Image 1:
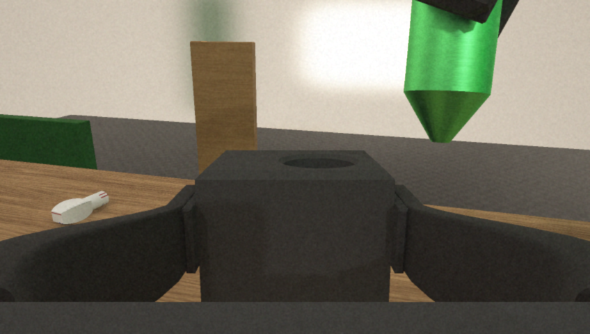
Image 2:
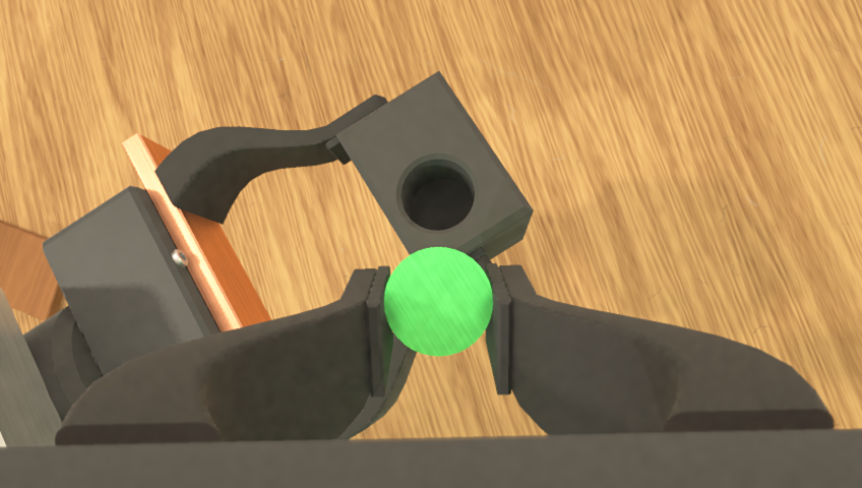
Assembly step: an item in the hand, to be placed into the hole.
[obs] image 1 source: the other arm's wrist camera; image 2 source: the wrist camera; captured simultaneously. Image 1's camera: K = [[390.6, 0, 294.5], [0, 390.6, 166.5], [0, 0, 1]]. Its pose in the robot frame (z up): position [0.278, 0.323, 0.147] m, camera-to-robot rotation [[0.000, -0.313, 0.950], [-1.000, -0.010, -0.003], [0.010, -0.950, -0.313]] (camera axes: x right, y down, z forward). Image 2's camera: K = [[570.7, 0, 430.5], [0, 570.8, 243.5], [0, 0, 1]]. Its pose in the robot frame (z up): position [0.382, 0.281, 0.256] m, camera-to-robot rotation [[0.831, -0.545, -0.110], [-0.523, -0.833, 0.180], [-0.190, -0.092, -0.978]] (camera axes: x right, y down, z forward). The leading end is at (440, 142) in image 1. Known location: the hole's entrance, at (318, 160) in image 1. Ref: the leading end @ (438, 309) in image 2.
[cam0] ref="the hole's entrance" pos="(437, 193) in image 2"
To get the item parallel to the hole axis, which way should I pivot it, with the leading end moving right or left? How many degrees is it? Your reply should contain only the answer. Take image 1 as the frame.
Right, 2°
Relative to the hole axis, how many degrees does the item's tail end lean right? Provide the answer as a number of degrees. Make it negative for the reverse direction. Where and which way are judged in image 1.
2
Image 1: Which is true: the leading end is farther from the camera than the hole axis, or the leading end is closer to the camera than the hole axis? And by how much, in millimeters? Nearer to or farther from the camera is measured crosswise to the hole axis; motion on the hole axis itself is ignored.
Closer, 9.2 mm
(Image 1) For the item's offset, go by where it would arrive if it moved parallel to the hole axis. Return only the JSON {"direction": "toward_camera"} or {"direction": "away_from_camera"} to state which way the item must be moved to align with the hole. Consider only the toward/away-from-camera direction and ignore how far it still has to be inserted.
{"direction": "away_from_camera"}
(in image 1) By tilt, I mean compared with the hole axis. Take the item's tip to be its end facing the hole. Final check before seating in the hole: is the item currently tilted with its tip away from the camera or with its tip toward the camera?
It is tilted with its tip 4° toward the camera.
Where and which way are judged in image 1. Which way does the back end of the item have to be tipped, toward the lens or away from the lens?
Toward the lens
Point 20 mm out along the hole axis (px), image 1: (319, 80)
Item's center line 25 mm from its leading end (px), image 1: (453, 22)
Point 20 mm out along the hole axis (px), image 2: (429, 169)
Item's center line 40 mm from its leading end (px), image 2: (438, 301)
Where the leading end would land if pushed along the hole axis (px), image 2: (440, 311)
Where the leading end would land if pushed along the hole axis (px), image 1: (438, 172)
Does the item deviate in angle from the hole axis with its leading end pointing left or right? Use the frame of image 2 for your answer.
Left
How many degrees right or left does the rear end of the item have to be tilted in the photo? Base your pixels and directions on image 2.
5° left.
